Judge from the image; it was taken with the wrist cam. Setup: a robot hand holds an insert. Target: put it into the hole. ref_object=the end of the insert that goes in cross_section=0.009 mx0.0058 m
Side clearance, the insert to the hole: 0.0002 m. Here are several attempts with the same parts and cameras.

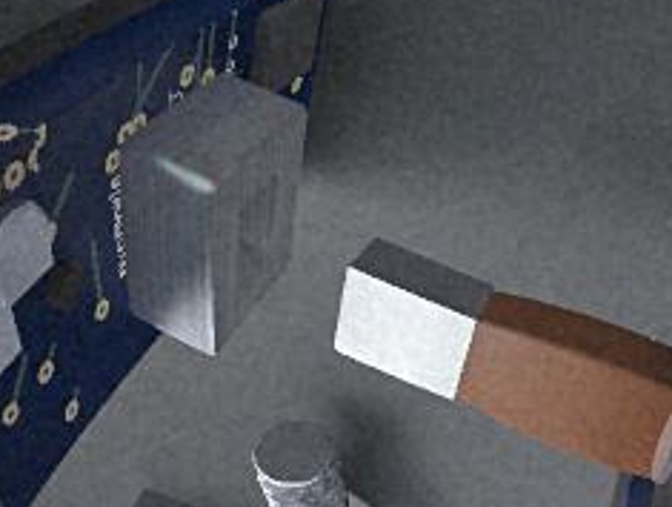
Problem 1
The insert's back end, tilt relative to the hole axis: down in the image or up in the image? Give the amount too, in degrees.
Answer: 0°
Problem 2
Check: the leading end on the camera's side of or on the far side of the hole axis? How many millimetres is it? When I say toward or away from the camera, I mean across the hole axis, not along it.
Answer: 1.5 mm to the far side
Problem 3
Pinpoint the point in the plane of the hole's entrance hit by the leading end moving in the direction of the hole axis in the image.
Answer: x=257, y=249

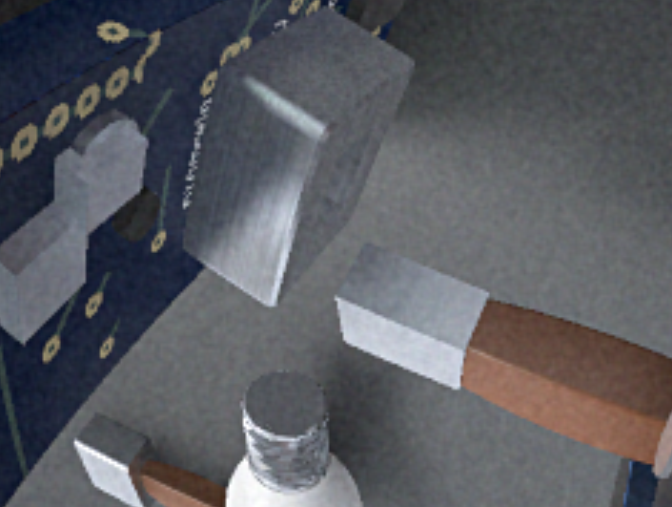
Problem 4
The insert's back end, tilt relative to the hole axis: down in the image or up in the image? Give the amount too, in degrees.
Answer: 8° up
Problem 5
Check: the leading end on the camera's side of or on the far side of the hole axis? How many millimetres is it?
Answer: 5.2 mm to the far side
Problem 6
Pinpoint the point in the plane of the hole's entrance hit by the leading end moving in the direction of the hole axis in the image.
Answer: x=309, y=265

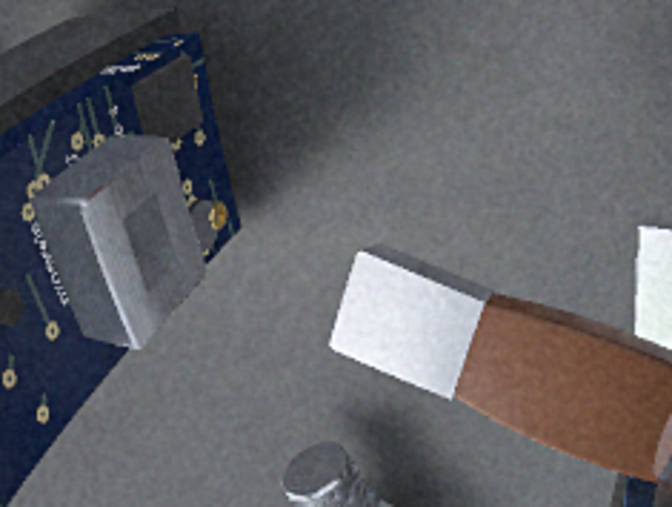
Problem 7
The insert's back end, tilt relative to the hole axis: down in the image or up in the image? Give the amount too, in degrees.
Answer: 15° down
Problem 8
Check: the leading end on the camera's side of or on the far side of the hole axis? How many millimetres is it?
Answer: 5.6 mm to the camera's side
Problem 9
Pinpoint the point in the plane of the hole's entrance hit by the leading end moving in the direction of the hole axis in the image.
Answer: x=115, y=259

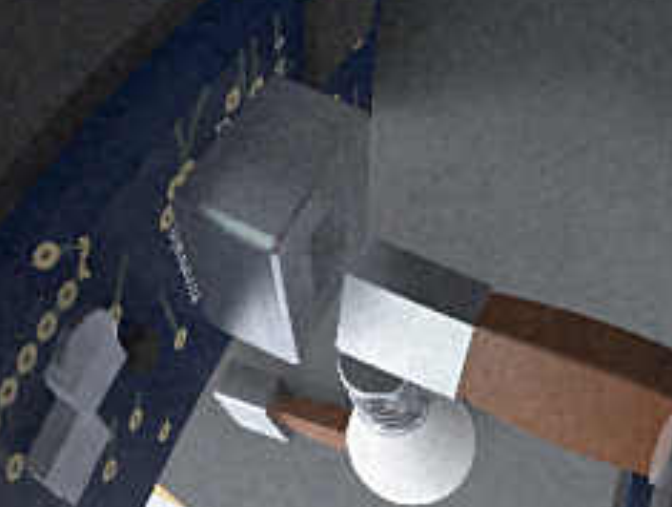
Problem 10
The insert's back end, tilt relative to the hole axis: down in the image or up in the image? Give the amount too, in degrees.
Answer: 0°
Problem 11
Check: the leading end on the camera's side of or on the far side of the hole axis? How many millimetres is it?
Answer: 2.5 mm to the far side
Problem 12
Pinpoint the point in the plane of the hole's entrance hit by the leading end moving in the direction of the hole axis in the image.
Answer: x=324, y=280

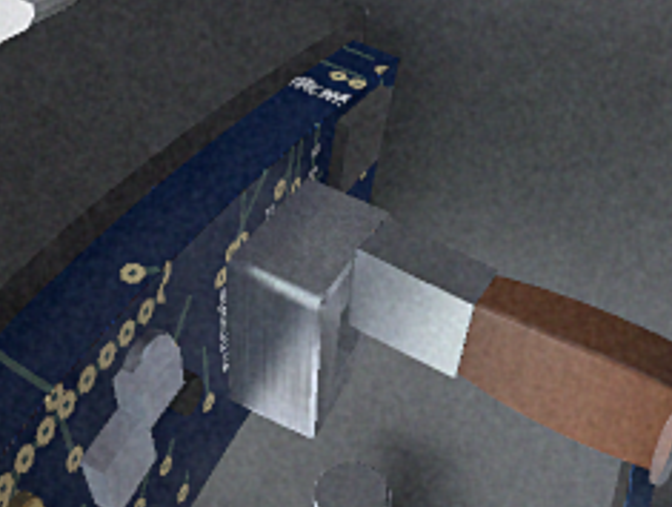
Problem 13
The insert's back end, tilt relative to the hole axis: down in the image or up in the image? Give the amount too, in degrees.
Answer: 3° down
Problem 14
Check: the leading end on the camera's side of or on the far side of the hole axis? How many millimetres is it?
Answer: 4.4 mm to the camera's side
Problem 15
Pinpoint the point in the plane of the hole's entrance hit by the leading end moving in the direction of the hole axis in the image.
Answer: x=361, y=268

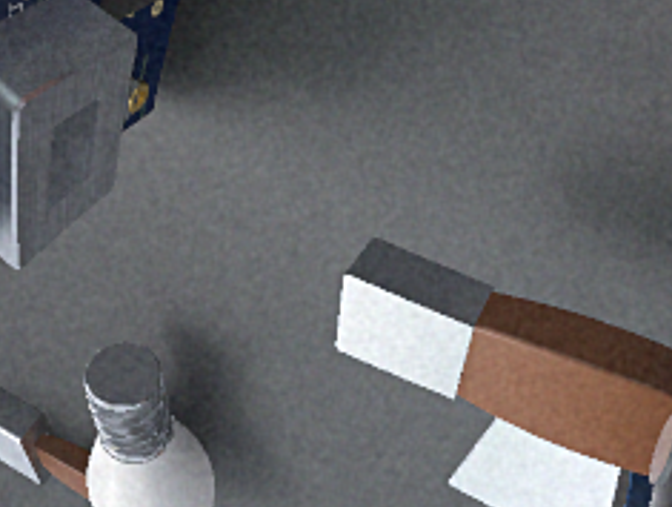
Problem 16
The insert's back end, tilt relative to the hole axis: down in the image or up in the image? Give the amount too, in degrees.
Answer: 8° up
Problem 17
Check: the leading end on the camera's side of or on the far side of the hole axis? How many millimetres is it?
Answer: 3.3 mm to the far side
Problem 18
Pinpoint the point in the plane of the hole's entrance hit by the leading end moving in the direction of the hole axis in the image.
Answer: x=109, y=125

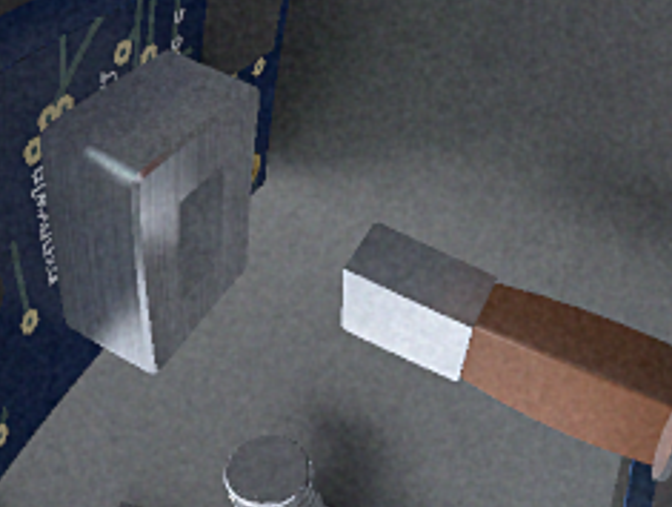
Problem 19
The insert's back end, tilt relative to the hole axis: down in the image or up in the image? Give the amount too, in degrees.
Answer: 2° down
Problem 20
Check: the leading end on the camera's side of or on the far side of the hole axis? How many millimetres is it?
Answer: 10.1 mm to the far side
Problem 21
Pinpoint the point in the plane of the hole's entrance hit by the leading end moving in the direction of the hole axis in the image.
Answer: x=255, y=229

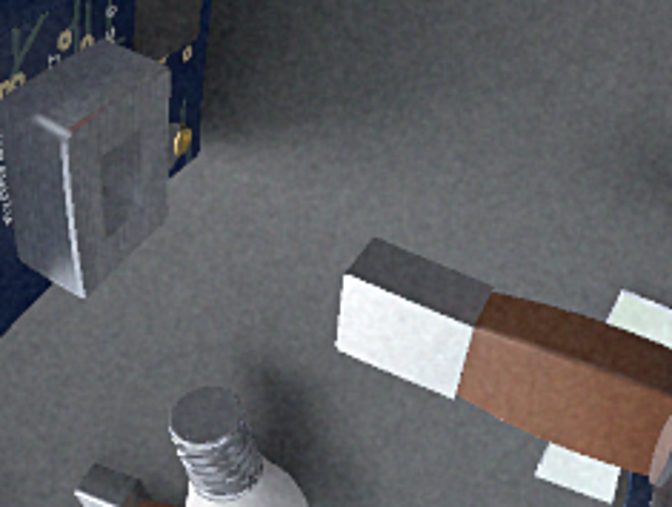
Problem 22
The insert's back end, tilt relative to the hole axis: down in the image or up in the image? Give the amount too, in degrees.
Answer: 0°
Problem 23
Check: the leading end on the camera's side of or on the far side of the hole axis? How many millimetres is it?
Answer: 0.0 mm
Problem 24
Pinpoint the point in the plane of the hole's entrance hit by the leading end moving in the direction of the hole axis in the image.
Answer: x=123, y=183
